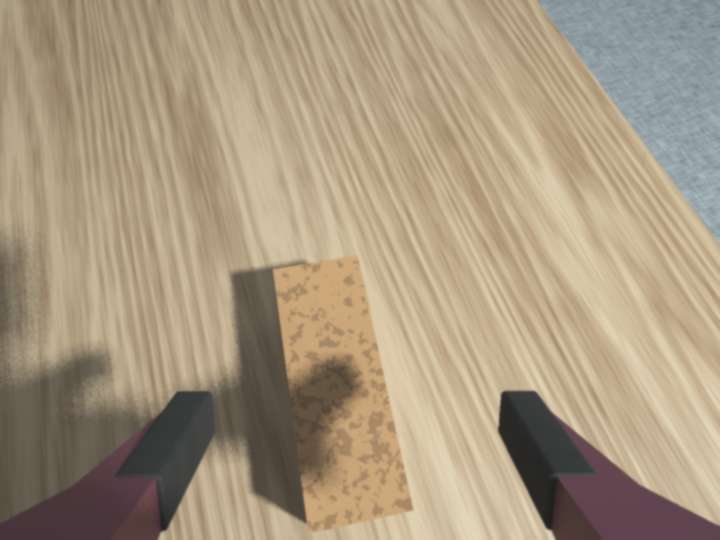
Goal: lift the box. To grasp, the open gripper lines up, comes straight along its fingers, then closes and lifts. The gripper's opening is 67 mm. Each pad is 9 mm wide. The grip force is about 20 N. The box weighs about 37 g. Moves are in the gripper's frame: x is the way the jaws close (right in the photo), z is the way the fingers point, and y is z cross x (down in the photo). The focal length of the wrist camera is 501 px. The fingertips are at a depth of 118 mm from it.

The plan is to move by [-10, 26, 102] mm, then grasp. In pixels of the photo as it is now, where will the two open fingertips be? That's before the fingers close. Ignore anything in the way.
[259, 347] and [409, 347]

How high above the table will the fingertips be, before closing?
12 mm

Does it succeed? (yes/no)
yes
